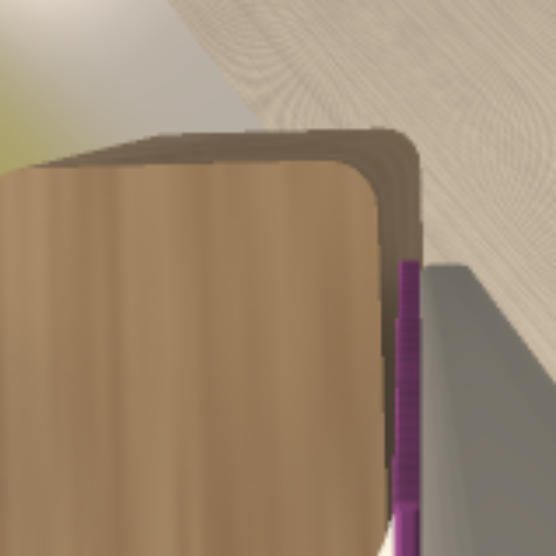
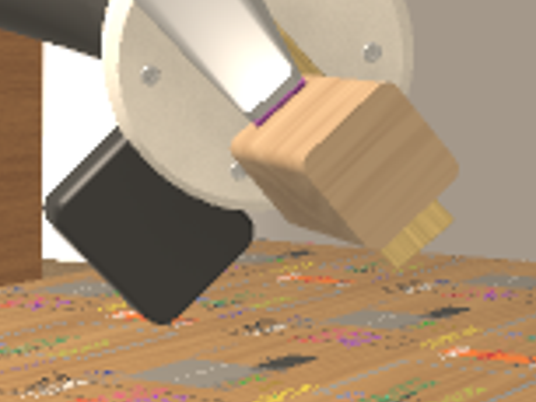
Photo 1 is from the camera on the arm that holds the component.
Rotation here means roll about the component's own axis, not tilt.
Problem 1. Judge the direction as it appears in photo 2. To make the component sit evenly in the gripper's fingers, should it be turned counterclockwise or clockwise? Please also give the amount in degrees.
Counterclockwise, 2 deg
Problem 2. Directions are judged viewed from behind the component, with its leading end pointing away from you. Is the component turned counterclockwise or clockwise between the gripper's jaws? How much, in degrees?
Counterclockwise, 2 deg
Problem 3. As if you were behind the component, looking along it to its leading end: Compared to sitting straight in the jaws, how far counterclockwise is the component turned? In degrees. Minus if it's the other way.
2
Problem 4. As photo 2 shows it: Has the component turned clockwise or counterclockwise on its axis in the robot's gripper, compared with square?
Clockwise
